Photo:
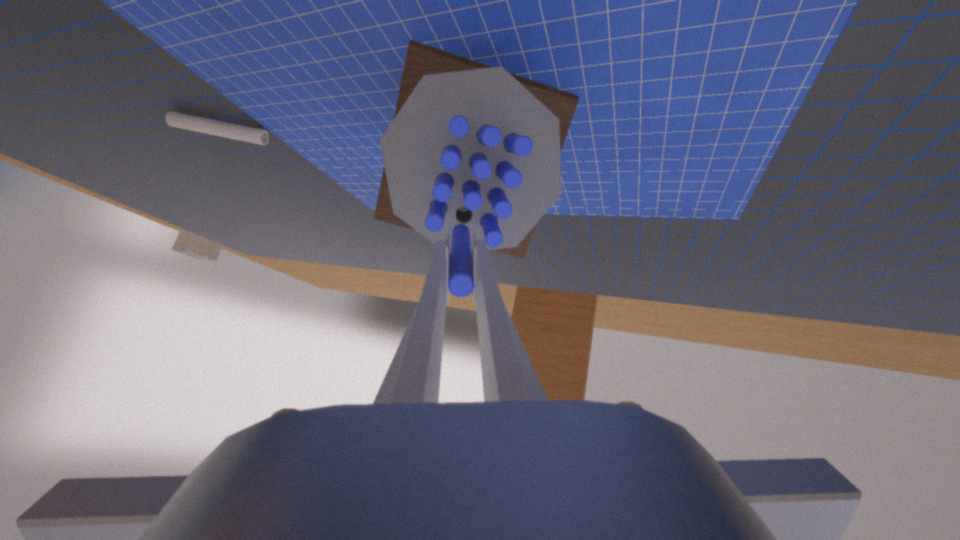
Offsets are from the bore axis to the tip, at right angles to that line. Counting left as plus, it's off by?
1.6 mm

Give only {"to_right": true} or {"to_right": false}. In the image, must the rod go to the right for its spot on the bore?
{"to_right": true}

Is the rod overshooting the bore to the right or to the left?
left

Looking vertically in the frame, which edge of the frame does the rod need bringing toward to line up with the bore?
The top edge

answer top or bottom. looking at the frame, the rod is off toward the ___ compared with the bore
bottom

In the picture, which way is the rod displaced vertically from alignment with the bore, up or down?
Down
